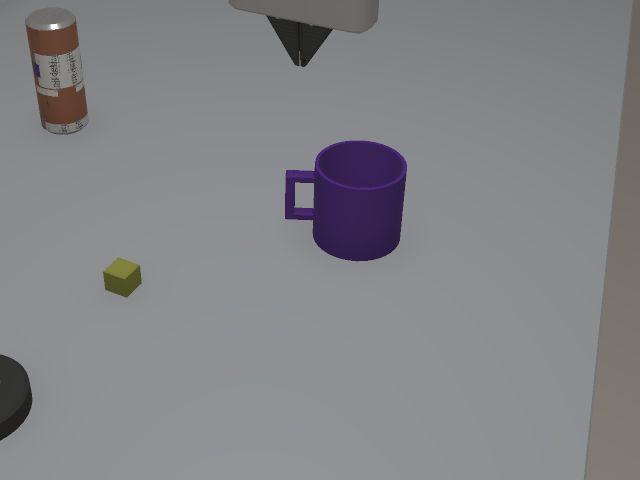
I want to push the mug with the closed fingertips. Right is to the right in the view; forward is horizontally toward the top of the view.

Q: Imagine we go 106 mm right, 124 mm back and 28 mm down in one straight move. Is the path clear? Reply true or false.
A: true
